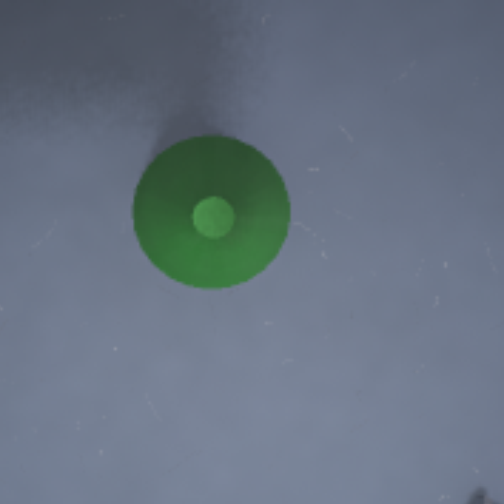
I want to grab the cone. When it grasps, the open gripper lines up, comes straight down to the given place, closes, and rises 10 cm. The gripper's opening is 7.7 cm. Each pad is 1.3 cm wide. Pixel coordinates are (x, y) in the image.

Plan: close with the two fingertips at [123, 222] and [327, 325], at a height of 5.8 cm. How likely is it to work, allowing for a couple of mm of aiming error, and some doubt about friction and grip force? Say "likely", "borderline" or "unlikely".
unlikely
